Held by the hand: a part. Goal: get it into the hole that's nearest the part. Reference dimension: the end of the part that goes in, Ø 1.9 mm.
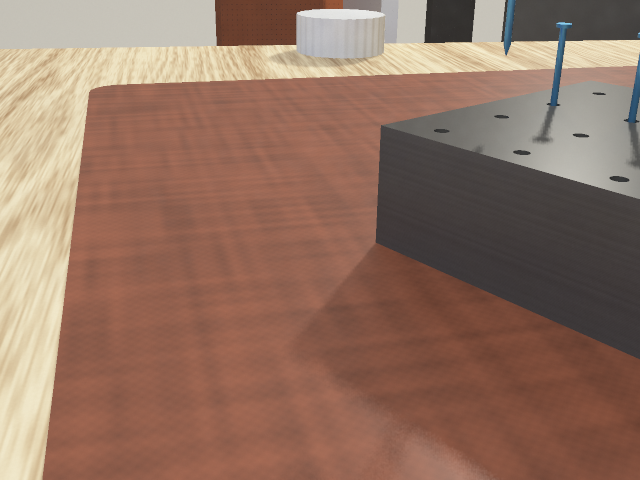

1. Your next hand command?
It's lined up and straight, so push it straight in.
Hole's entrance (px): [501, 116]
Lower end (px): [506, 55]
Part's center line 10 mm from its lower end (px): [510, 16]
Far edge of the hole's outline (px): [501, 115]
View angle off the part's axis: 81°
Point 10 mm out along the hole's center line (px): [505, 79]
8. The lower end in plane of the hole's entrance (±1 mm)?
No
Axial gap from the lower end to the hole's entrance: 16.2 mm
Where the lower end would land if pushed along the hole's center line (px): [499, 116]
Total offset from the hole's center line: 0.6 mm
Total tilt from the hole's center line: 0°
